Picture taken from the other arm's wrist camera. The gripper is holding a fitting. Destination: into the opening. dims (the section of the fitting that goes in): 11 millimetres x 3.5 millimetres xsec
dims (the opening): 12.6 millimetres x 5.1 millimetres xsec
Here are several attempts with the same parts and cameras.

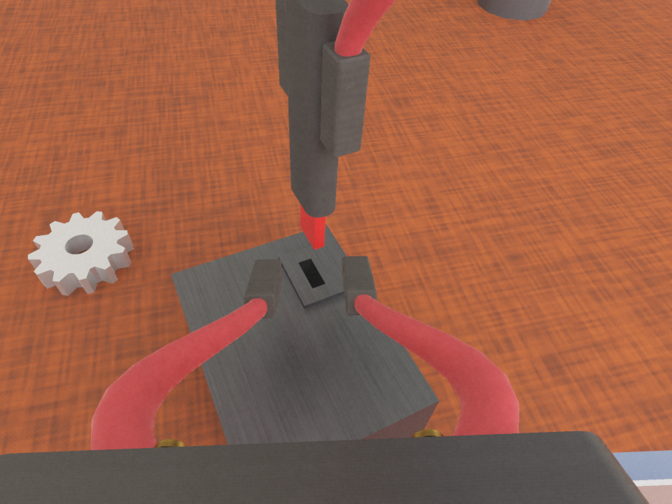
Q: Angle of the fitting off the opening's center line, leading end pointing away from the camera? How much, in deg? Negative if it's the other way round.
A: 0

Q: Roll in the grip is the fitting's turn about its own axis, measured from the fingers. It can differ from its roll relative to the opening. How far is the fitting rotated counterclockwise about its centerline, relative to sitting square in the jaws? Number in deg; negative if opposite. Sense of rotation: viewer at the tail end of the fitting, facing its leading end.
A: 0

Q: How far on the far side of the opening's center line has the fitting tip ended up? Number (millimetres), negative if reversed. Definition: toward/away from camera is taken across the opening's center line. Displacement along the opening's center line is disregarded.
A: 0.0
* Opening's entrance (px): (311, 273)
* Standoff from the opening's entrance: 19.4 mm

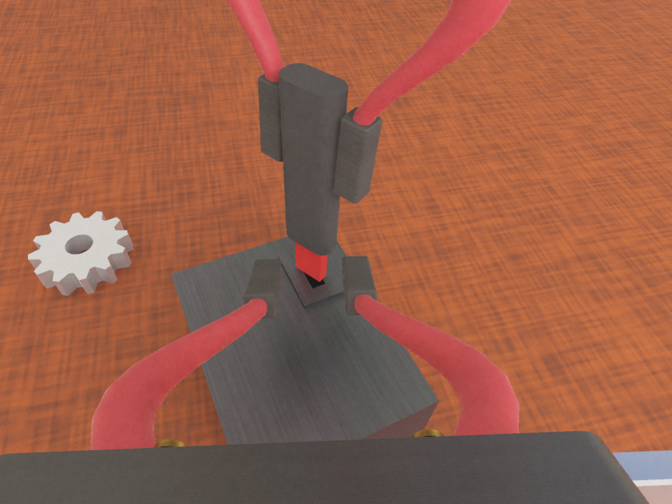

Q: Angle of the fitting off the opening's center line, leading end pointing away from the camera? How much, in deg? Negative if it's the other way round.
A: 0

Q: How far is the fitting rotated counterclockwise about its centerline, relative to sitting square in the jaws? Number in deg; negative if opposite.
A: 0

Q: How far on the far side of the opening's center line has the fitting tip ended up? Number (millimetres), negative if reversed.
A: 0.6
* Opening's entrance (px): (311, 273)
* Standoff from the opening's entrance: 0.2 mm

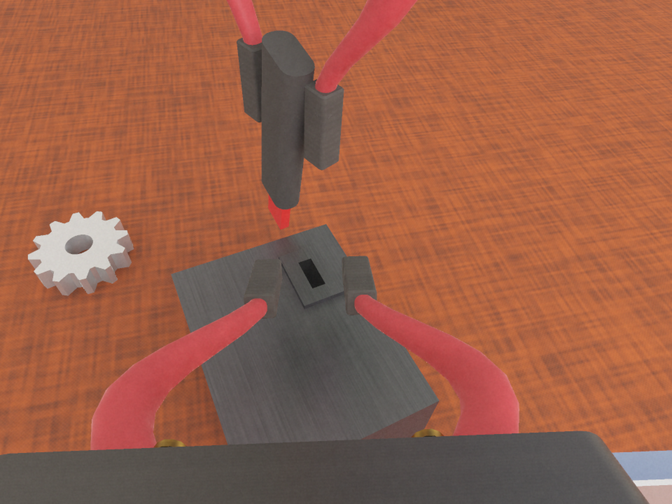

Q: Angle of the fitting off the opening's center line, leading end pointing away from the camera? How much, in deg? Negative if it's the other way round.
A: 10

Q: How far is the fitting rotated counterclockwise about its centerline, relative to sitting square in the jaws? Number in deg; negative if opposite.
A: -13

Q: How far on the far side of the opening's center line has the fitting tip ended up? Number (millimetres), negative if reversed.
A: 26.2
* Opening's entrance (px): (311, 273)
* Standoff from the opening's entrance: 1.5 mm

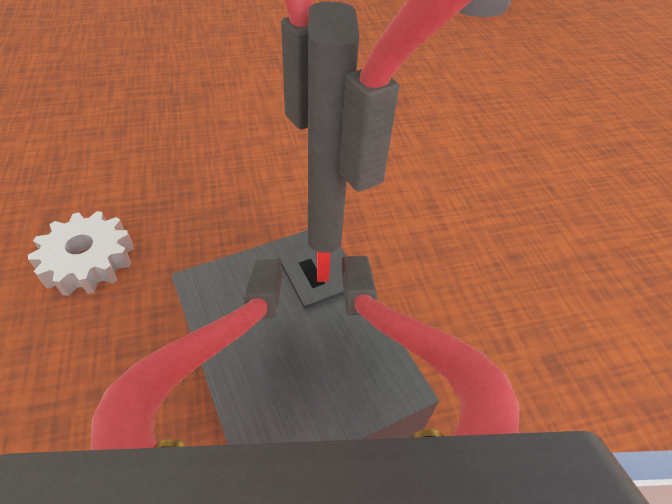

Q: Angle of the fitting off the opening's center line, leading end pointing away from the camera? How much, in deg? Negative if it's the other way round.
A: 0

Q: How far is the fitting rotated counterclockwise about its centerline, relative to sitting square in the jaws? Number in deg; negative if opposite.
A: -30

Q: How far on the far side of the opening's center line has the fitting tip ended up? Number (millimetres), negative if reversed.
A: -13.1
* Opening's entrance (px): (311, 273)
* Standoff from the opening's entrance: 20.0 mm

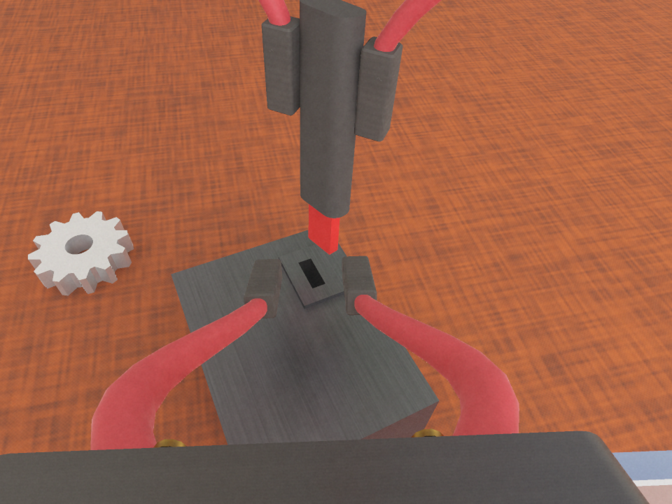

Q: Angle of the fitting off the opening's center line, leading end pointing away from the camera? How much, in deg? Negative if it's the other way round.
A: -7

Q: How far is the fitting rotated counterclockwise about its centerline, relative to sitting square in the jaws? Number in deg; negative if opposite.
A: -25

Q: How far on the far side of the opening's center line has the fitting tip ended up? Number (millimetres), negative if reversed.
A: 2.1
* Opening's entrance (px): (311, 273)
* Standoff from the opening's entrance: 13.5 mm

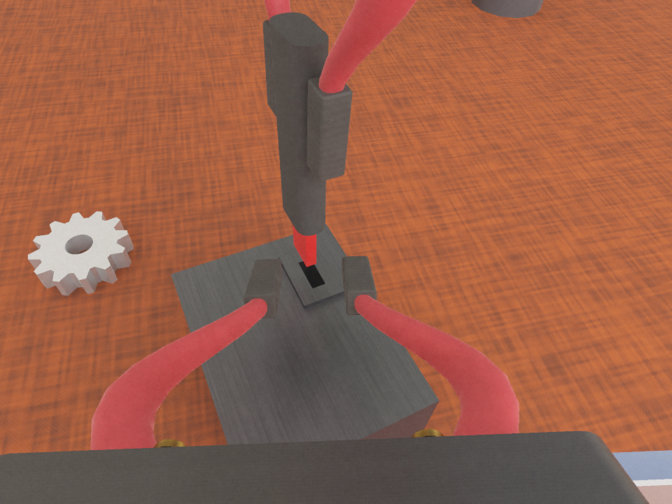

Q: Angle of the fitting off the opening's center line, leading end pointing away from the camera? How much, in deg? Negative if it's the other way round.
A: -2

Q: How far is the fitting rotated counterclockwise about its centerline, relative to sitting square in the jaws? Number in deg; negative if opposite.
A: 0

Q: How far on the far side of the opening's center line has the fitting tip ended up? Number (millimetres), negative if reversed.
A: -1.2
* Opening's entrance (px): (311, 273)
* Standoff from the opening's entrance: 11.8 mm
